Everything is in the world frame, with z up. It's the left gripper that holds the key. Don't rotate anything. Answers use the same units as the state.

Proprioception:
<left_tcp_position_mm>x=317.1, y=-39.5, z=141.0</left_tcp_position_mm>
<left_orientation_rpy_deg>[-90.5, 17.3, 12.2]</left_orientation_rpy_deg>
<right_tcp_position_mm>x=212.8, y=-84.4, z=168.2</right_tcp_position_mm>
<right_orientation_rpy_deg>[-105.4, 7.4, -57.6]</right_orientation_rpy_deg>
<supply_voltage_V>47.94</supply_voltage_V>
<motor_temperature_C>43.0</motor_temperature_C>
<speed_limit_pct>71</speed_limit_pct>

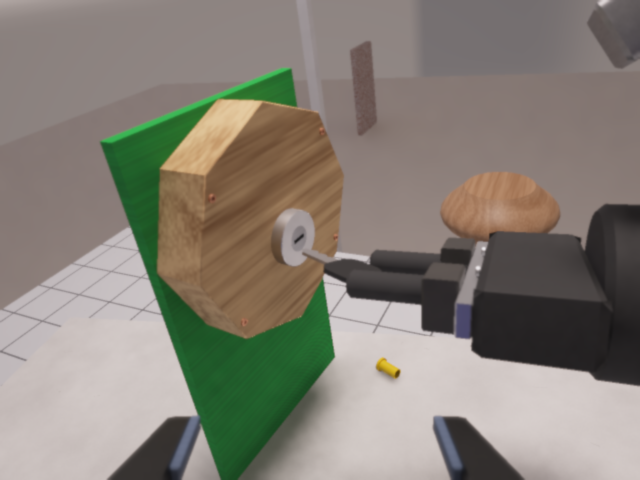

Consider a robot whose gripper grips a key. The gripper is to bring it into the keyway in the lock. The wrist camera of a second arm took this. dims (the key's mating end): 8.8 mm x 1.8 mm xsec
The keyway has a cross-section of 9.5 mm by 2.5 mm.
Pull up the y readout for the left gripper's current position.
-39.5 mm
